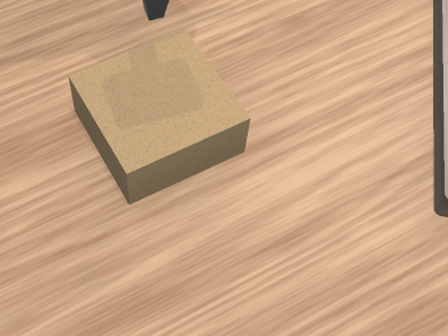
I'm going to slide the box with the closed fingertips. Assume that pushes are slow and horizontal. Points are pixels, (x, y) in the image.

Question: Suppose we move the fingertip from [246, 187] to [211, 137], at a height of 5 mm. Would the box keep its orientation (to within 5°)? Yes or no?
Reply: No
